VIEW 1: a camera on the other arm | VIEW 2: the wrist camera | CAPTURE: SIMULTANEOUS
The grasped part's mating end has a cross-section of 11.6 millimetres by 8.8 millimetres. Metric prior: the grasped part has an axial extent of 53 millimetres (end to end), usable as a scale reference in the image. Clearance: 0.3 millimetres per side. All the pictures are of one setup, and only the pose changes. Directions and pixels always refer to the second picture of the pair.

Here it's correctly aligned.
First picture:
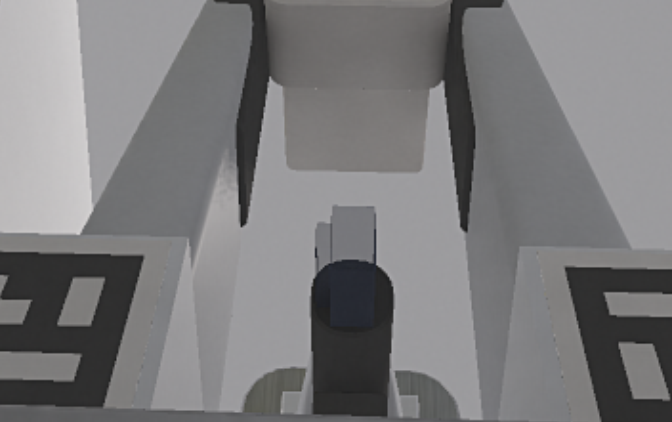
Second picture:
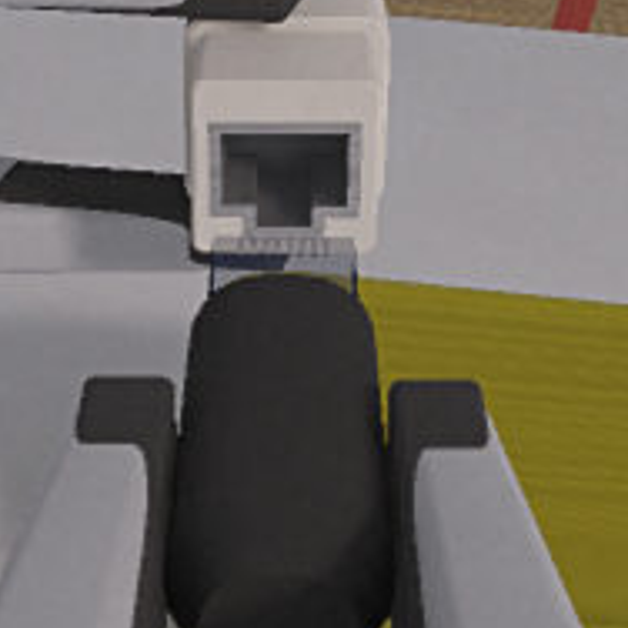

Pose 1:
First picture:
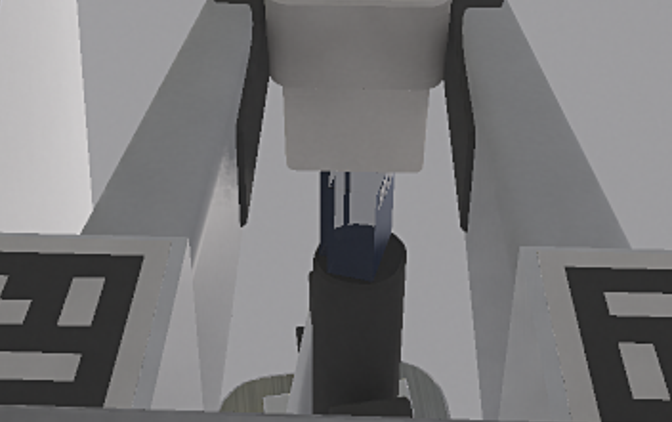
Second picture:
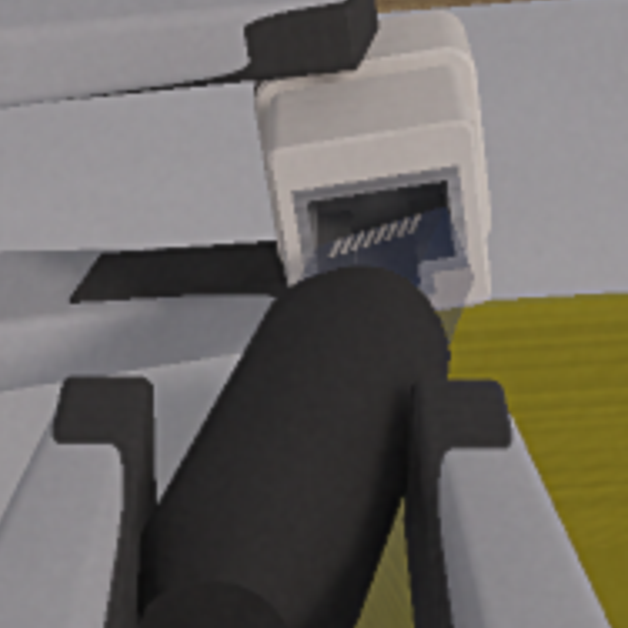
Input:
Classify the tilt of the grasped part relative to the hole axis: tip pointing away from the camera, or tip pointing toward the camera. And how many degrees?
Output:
toward, 0.8°
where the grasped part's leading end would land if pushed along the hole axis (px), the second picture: (389, 215)
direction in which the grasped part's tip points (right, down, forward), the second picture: [0.28, -0.54, 0.79]
